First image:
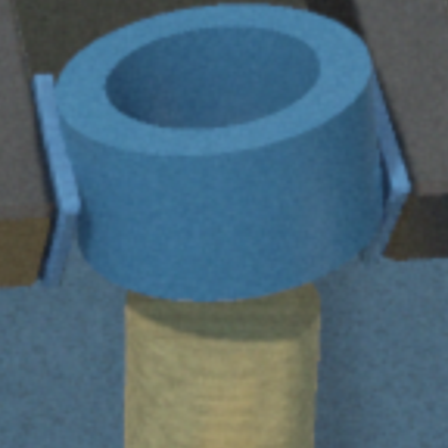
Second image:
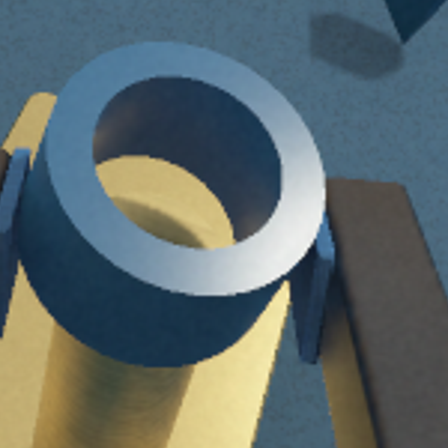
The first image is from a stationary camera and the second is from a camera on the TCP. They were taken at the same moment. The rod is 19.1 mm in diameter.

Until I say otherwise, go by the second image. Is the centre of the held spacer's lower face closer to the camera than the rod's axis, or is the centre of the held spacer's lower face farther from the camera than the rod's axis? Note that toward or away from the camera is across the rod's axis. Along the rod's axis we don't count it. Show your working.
The second image: bottom at x=148, y=235, rod at x=146, y=262
The first image: bottom at x=229, y=219, rod at x=223, y=301
Let g be the gap along the axis, d the offset away from the second image's camera, and s the offset to the right in the second image
s ≈ -0.6 mm
In the second image it looks 2.8 mm out along the axis: 0.52 g + 0.86 d = 2.8
In the first image it looks 7.9 mm out along the axis: 0.85 g - 0.52 d - 0.06 s = 7.9
Solving: g = 8.2 mm, d = -1.7 mm
Answer: Closer
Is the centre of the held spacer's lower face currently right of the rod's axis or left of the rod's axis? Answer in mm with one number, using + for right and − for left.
-0.6
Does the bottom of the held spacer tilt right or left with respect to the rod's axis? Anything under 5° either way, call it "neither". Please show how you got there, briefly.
Bottom at x=148, y=235
10 mm back along its center line: x=173, y=187
If it were straight, that would be at x=161, y=184
The difference has a component of 12.2 px right
At about 9.41 px/mm, that's 12.2 / 9.41 = 1.3 mm
Its back end leans asin(1.3 / 10) = 7° that way, so its bottom points left
Answer: Left
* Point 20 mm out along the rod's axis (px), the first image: x=229, y=120
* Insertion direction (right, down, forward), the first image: [-0.03, 0.89, 0.46]
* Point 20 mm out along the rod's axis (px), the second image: x=173, y=162
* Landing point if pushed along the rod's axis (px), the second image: x=138, y=274
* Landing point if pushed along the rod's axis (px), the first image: x=227, y=291
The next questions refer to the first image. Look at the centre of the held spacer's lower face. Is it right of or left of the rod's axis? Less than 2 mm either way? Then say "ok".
ok
